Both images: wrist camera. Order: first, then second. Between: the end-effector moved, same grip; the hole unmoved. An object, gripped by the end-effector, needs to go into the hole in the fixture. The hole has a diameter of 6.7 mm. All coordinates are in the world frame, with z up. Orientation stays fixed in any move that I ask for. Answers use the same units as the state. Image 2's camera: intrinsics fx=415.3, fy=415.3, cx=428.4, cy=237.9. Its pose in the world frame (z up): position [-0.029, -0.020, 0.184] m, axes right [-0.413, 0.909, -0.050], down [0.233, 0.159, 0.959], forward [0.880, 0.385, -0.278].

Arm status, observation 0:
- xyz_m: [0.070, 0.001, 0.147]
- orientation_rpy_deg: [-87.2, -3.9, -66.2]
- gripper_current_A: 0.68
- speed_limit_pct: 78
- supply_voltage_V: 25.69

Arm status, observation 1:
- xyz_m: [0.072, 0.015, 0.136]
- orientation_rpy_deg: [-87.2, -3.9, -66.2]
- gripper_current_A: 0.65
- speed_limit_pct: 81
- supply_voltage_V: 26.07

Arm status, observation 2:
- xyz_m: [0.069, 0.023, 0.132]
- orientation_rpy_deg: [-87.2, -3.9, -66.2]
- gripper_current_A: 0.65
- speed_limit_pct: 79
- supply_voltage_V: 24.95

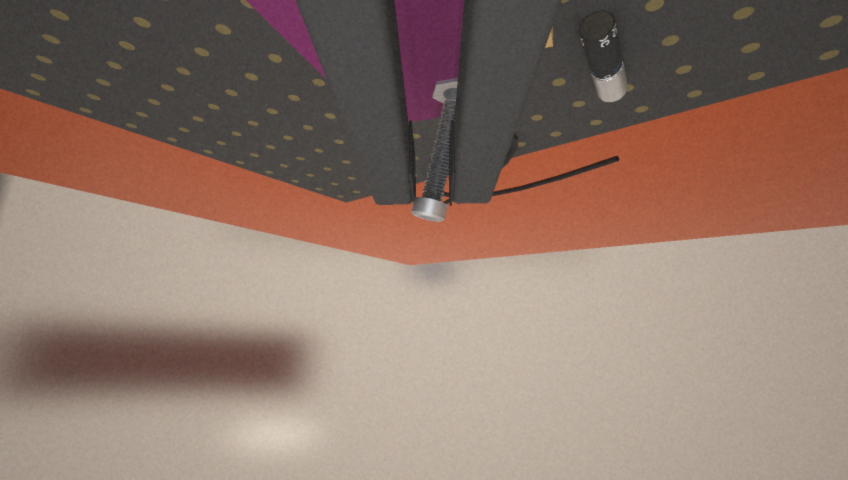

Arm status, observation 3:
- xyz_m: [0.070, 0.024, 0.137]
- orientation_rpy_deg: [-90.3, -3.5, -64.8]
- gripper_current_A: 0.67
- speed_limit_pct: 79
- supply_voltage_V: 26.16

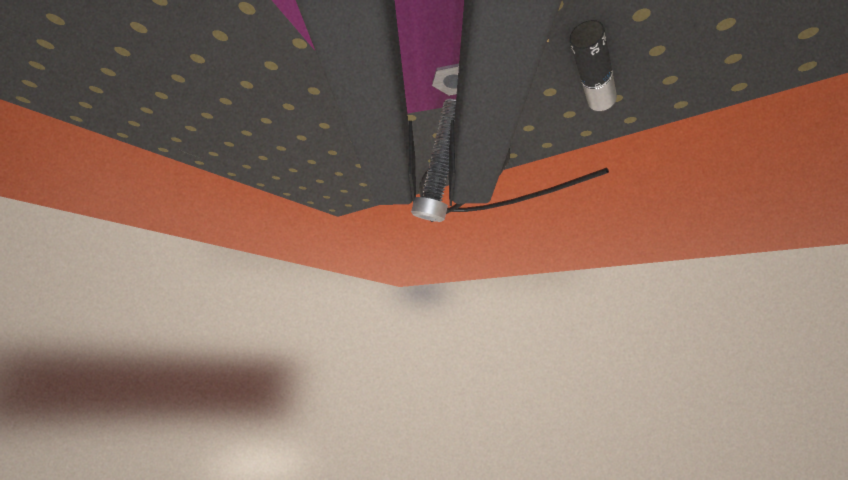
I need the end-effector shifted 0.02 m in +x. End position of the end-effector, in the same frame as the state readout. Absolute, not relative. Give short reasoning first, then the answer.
Now at [0.070, 0.024, 0.137]
Move by [0.020, 0.000, 0.000]
x: 0.070 + 0.020 = 0.090
y: 0.024 + 0.000 = 0.024
z: 0.137 + 0.000 = 0.137
Final answer: [0.090, 0.024, 0.137]
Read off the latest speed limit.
79%
